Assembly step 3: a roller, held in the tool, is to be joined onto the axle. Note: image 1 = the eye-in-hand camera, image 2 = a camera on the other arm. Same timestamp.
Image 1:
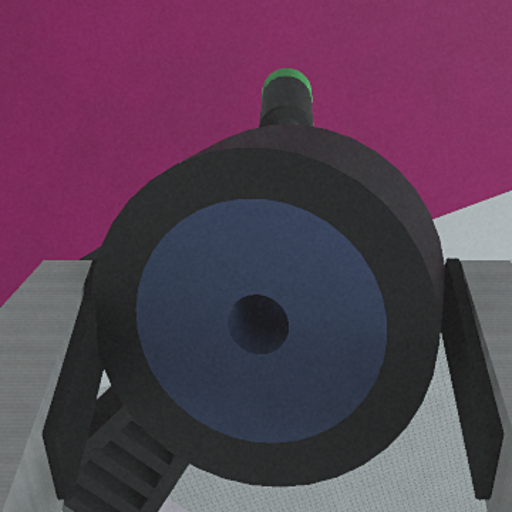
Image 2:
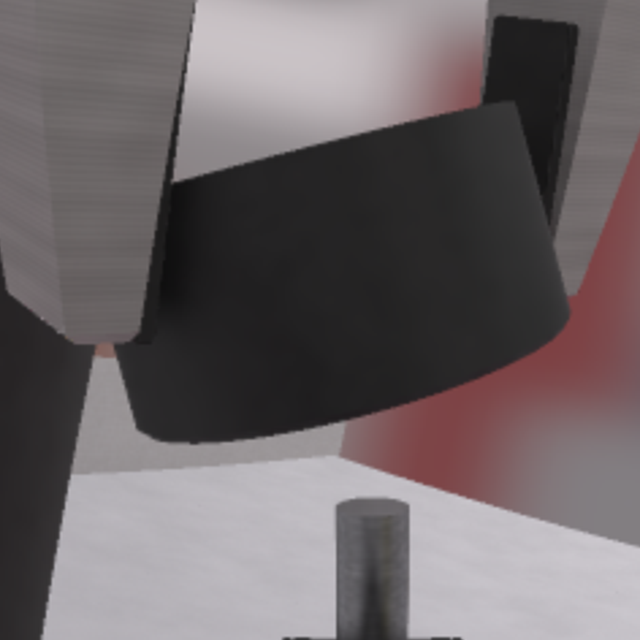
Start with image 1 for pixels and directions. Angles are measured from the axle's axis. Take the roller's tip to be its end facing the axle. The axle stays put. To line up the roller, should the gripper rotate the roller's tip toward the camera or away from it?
Rotate the tip 9.4° toward the camera.

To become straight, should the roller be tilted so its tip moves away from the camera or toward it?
It should be tilted so its tip moves toward the camera.

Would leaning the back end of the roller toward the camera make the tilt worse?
Yes

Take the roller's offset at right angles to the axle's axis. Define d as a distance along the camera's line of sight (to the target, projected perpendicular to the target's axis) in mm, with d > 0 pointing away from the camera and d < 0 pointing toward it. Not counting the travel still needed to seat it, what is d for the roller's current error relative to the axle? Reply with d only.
-3.9

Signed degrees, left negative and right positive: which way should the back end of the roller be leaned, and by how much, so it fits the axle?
+11.6°

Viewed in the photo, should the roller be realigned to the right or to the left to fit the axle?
Left

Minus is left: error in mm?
1.3 mm

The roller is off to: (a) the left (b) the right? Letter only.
b
